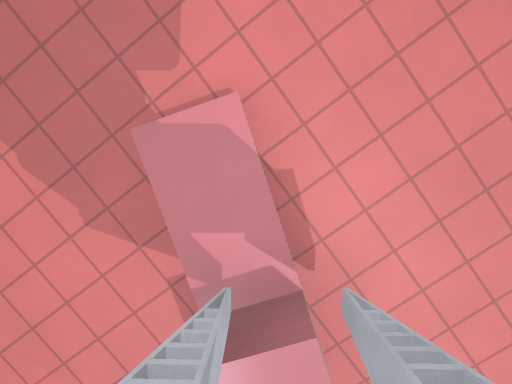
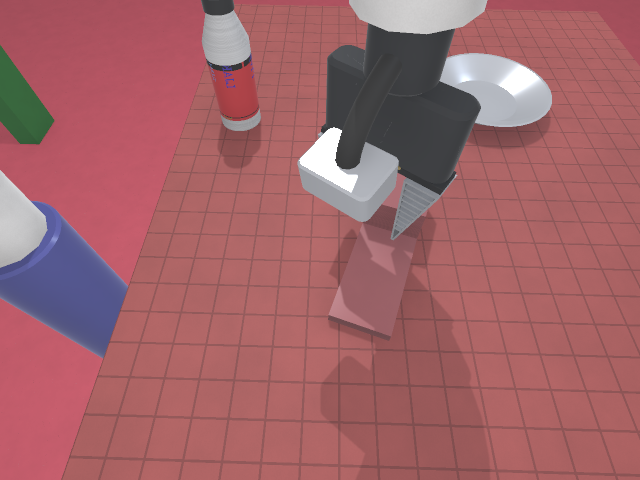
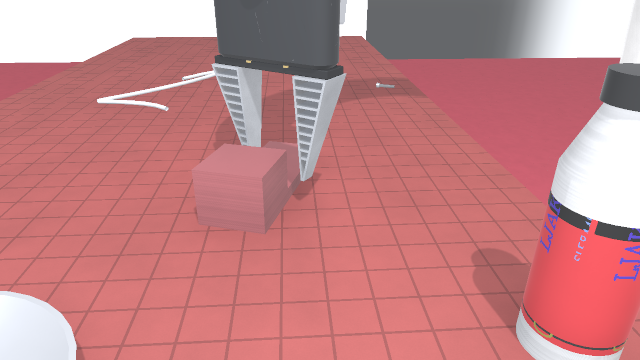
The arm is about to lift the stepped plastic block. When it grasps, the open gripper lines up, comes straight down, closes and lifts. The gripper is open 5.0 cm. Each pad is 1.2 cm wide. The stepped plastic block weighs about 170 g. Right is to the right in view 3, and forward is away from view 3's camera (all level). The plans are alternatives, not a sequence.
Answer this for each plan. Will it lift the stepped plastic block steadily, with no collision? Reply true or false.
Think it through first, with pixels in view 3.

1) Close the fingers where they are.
Open fingertips: [256, 164] and [304, 177]
Their height above the table: 2.4 cm
Way in: clear.
The fingers overlap it by 2.1 cm from their tips.
They meet a corner or a slope.
That's too steep for friction to hold.
Answer: false

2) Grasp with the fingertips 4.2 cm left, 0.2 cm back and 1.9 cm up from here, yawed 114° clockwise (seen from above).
Open fingertips: [196, 157] and [254, 144]
Their height above the table: 4.3 cm
Way in: clear.
The fingers overlap it by 0.3 cm from their tips.
They meet a corner or a slope.
That's too steep for friction to hold.
Answer: false
